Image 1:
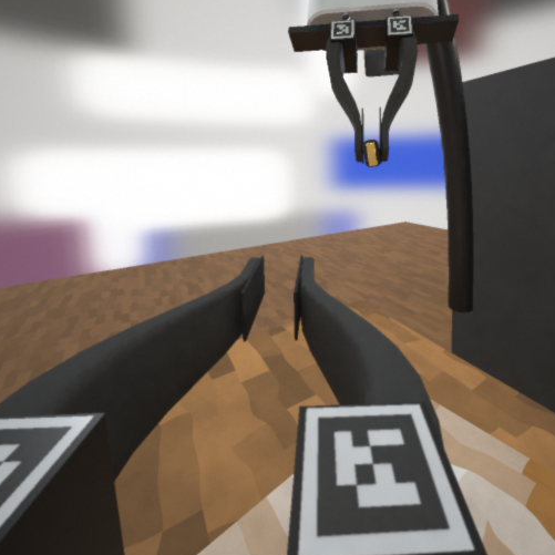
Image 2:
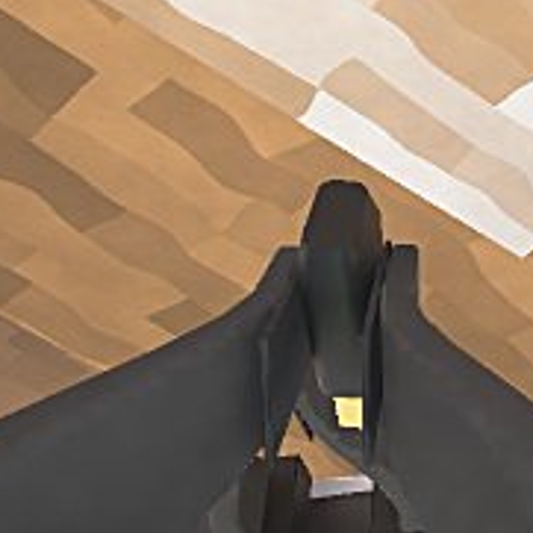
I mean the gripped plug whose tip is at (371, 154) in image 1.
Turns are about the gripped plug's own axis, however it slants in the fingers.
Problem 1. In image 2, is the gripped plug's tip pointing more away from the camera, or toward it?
away
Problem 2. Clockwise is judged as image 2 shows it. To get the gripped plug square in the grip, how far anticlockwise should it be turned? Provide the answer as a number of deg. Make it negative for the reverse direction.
8
